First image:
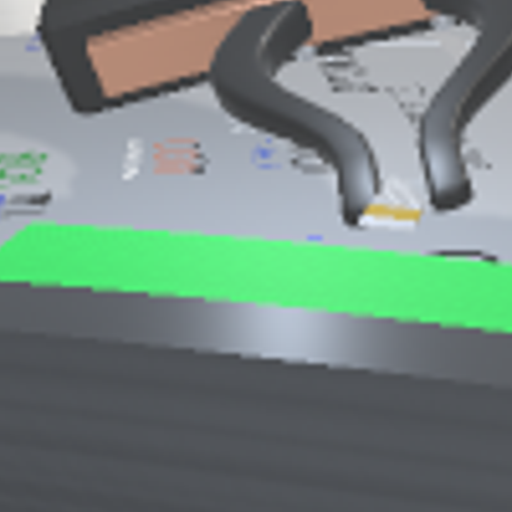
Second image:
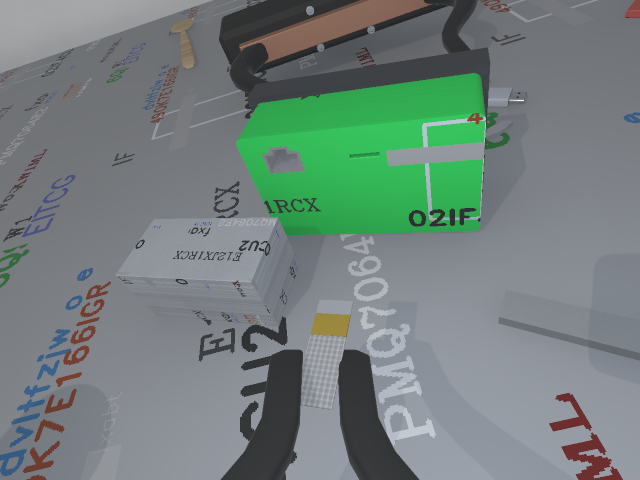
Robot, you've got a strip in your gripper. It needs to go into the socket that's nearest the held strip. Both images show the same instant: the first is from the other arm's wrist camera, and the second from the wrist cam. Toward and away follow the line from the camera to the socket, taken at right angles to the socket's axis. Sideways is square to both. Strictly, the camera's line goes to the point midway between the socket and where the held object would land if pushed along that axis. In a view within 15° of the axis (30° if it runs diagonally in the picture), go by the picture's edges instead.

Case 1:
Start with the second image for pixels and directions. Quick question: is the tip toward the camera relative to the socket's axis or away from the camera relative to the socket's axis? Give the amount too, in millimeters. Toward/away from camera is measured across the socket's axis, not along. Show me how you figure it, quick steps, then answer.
The second image: tip at [336, 300], socket at [364, 155]
The first image: tip at [384, 227], socket at [300, 329]
Let g be the gap along the axis, d the offset away from the second image's camera, and s the offset to the right in the second image
s ≈ 0.7 mm
In the second image it looks 37.3 mm out along the axis: 0.61 g + 0.79 d = 37.3
In the first image it looks 21.6 mm out along the axis: 0.47 g - 0.61 d - 0.63 s = 21.6
Solving: g = 54.0 mm, d = 5.5 mm
Answer: away, 5.5 mm
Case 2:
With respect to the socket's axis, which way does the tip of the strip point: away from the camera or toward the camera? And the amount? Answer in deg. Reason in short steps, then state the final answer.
Tip at [336, 300]
20 mm back along its center line: [319, 375]
If it were straight, that would be at [320, 375]
The difference has a component of 0.4 px away from the camera
At about 1.63 px/mm, that's 0.4 / 1.63 = 0.2 mm
Its tail end leans asin(0.2 / 20) = 1° that way, so its tip points toward the camera
Answer: toward, 1°
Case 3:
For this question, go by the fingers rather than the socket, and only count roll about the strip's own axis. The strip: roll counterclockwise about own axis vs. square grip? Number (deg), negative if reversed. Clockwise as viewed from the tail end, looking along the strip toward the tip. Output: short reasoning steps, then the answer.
Across its tip, its midline runs from [319, 300] to [353, 301]
Square in the fingers, that would run from [319, 297] to [353, 304]
So it's rolled about 16° counterclockwise
Answer: 16
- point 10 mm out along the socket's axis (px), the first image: [318, 298]
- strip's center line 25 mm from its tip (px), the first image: [410, 183]
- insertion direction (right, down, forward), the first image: [-0.31, 0.53, -0.79]
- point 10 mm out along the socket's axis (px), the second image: [360, 174]
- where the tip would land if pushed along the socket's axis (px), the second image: [363, 169]
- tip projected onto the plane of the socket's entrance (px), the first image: [309, 370]
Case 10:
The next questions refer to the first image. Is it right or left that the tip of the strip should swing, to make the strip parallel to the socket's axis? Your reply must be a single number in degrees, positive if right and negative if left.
1
